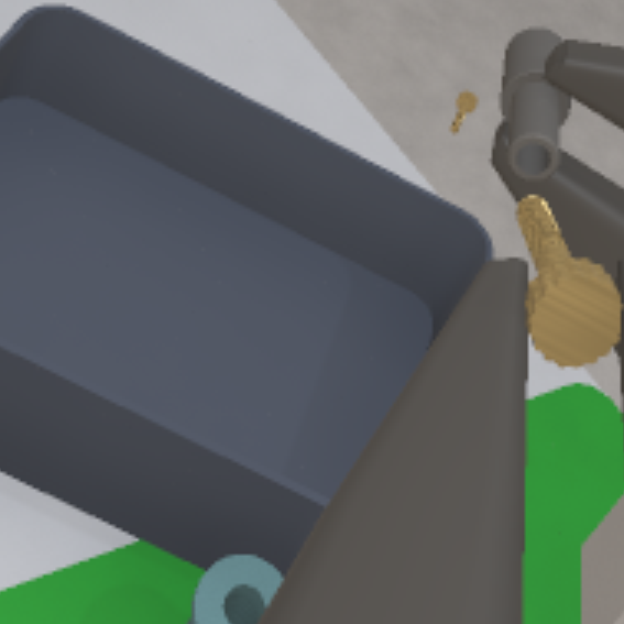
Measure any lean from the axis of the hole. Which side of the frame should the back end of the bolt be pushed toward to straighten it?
Left
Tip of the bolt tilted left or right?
Left
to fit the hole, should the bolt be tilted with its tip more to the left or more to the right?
right
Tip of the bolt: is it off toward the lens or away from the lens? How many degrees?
Away from the lens, 6°
